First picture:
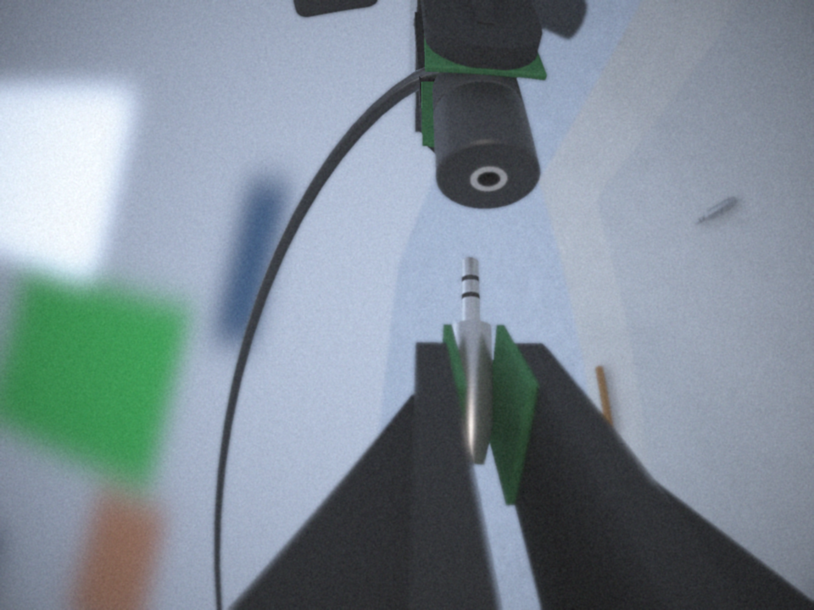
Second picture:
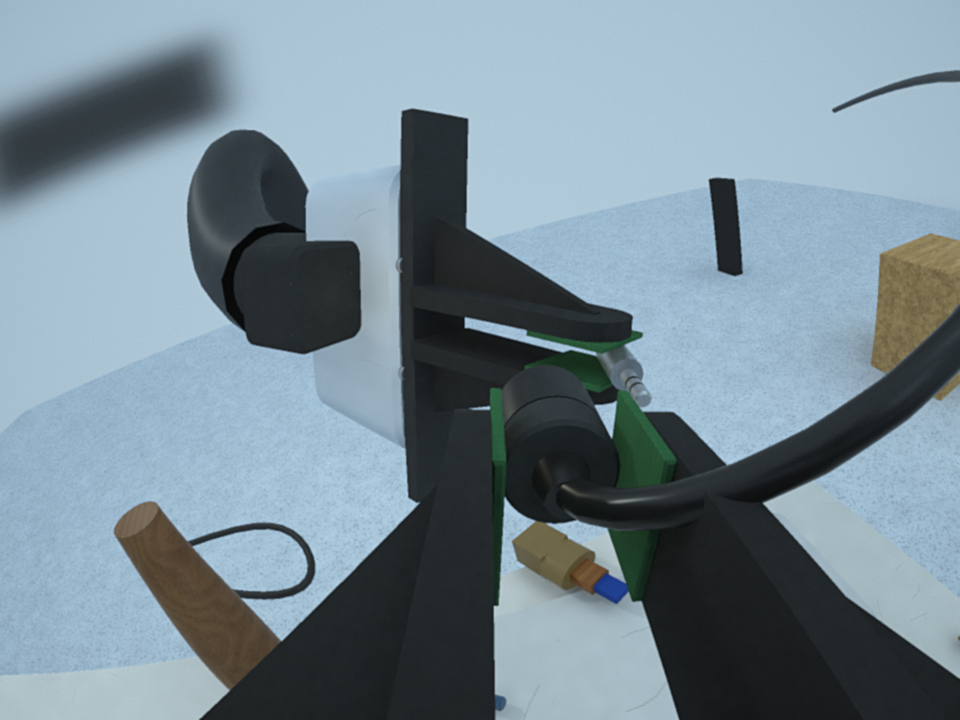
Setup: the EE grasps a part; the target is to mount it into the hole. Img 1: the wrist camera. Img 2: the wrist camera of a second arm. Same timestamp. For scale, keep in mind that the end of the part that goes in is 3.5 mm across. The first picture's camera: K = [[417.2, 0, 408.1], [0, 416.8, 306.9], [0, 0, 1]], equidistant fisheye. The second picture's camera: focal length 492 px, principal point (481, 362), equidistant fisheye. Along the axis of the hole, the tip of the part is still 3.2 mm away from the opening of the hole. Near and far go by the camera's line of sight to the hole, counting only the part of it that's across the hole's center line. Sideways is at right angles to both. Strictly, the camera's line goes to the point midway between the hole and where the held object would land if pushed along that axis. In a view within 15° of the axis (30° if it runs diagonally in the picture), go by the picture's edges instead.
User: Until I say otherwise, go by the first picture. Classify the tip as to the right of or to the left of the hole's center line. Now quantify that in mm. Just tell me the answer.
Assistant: left, 4.6 mm
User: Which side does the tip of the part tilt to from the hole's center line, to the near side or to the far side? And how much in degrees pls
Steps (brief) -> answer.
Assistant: If it were straight, the part would be seen about 60° from end-on
It's seen about 61° from end-on
Its back end leans 61 - 60 = 1° to the far side, so its tip points to the near side
So: near side, 1°
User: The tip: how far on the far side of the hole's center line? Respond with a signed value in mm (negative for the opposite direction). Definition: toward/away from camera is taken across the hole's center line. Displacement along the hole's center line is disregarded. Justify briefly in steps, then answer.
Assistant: The first picture: tip at (469, 259), hole at (488, 179)
The second picture: tip at (644, 400), hole at (543, 409)
Let g be the gap along the axis, d the offset away from the first picture's camera, and s the offset to the right in the first picture
s ≈ -4.6 mm
In the first picture it looks 15.1 mm out along the axis: 0.76 g + 0.65 d + 0.03 s = 15.1
In the second picture it looks 19.3 mm across the axis (right is positive): 0.87 d - 0.48 s = 19.3
Solving: g = 3.2 mm, d = 19.6 mm
So: 19.6
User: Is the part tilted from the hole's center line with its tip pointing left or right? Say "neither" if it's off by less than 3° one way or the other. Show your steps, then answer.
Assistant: Tip at (469, 259)
30 mm back along its center line: (471, 415)
If it were straight, that would be at (476, 414)
The difference has a component of 5.7 px left
At about 5.87 px/mm, that's 5.7 / 5.87 = 1.0 mm
Its back end leans asin(1.0 / 30) = 2° that way, so its tip points right
So: neither
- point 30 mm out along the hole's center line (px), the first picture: (506, 363)
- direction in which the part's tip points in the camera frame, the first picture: [0.04, -0.92, 0.38]
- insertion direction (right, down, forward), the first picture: [0.01, -0.92, 0.40]
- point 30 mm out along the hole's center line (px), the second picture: (529, 359)
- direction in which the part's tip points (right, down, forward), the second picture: [-0.03, 0.33, -0.94]
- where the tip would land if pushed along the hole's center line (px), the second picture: (648, 406)
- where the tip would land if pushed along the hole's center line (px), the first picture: (468, 245)
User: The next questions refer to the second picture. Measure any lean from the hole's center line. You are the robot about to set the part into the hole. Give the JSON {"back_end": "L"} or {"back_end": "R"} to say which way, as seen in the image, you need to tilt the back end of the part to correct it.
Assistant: {"back_end": "L"}
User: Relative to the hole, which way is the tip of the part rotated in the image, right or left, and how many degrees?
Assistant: Left, 2 degrees
